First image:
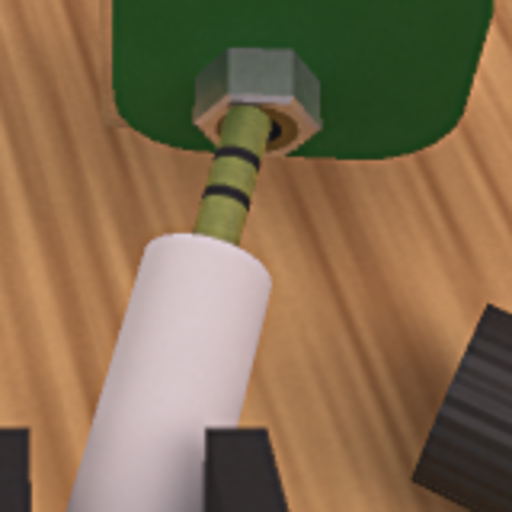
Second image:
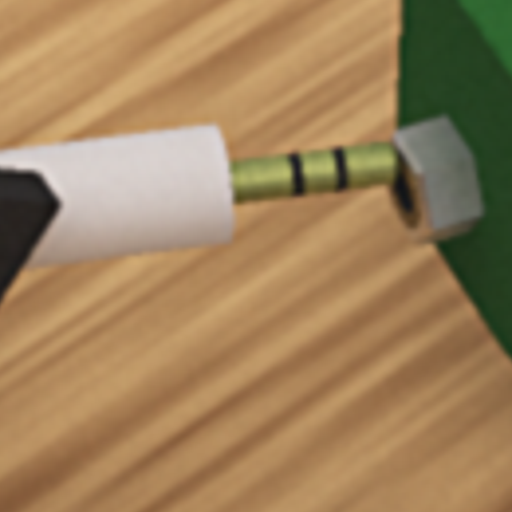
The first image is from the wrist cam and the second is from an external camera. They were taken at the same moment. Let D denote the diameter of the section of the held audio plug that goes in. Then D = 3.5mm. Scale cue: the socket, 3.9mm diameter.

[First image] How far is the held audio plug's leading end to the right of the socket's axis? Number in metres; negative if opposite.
-0.001
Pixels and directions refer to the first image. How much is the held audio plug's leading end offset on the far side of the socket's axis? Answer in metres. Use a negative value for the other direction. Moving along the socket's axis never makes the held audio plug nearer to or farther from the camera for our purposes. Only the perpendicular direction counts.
-0.003
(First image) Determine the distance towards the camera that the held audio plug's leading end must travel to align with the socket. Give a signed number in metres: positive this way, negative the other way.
-0.003
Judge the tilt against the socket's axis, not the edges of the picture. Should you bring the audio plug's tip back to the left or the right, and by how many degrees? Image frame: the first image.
The left, 12°
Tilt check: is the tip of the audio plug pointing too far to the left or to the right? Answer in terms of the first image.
right
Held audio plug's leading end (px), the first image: [249, 114]
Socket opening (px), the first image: [257, 129]
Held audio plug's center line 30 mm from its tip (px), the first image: [150, 477]
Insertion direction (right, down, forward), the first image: [0.10, -0.79, 0.60]
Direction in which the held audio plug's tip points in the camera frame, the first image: [0.31, -0.75, 0.58]
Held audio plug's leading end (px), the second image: [395, 162]
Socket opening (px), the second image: [403, 190]
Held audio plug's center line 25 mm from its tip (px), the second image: [82, 201]
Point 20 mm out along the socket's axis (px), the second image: [171, 264]
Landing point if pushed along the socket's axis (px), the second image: [400, 160]
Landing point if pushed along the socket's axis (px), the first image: [249, 110]
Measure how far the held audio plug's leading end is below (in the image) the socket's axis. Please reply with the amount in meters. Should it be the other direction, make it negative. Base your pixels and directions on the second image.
-0.002
